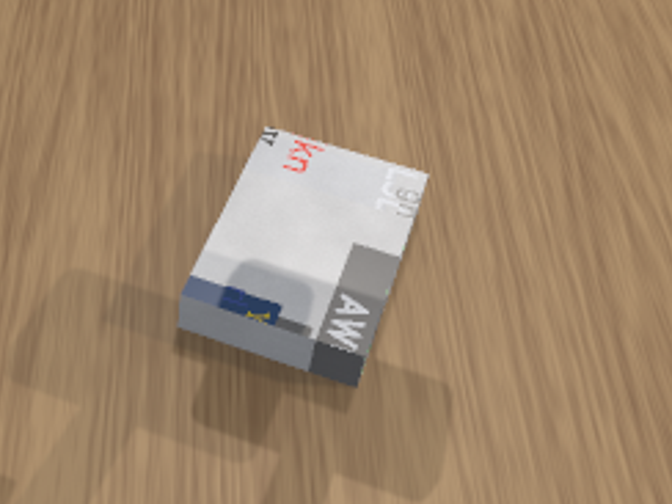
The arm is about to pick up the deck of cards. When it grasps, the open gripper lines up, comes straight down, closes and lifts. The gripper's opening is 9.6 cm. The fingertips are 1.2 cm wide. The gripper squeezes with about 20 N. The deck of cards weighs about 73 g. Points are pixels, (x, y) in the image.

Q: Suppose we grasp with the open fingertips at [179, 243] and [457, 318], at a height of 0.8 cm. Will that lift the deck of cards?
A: Yes.
